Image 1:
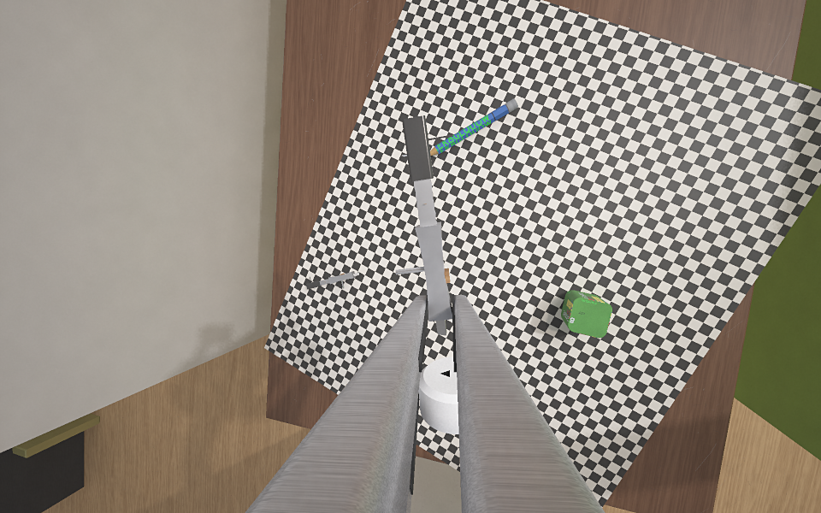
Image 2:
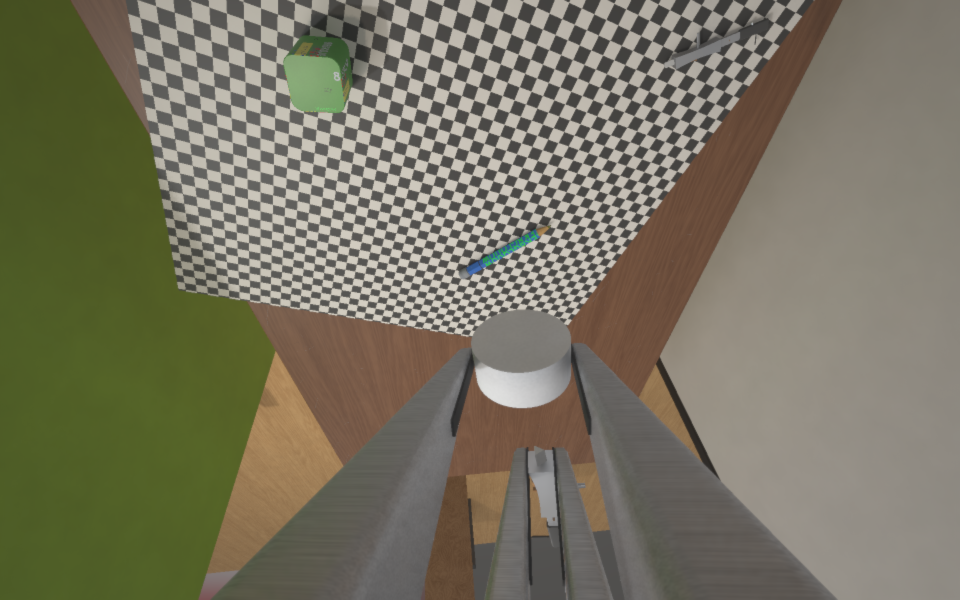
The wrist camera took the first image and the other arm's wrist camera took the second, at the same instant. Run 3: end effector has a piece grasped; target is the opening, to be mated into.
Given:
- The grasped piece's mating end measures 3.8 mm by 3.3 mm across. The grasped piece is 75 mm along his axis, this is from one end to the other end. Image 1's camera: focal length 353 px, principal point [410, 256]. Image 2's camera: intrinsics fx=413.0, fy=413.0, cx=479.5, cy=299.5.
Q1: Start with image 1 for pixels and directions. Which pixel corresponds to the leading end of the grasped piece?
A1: [443, 334]

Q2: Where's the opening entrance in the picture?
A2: [446, 373]

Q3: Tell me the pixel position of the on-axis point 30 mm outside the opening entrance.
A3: [443, 306]

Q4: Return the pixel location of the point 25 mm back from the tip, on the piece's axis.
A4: [434, 267]

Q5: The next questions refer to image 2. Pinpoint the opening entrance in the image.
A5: [533, 375]

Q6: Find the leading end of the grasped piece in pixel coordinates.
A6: [537, 450]

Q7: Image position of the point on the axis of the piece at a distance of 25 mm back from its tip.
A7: [546, 487]

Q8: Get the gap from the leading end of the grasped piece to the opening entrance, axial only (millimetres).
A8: 24

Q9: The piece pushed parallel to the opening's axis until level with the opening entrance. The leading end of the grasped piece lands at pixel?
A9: [534, 400]

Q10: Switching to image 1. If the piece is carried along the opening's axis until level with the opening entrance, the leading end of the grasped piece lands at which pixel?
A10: [446, 389]

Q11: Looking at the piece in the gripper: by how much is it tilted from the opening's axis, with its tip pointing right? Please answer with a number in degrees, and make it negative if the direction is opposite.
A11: +5

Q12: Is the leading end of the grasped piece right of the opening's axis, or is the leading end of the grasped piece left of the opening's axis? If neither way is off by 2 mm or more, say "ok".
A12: ok

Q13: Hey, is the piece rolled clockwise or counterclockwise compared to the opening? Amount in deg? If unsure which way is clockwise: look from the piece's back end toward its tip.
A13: Unclear from this view: probably between 3° clockwise and 25° counterclockwise. A closer look or another angle would help.

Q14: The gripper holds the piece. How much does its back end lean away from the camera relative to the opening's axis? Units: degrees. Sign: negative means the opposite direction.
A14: +5

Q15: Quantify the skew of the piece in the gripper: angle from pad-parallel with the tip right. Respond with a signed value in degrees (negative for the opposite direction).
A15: +5

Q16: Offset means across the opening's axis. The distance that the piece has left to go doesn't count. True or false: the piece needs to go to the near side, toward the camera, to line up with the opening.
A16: False

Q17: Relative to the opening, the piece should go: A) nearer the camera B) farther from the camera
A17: B

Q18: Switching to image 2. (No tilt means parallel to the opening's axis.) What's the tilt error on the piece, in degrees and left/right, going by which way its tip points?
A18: 5° left
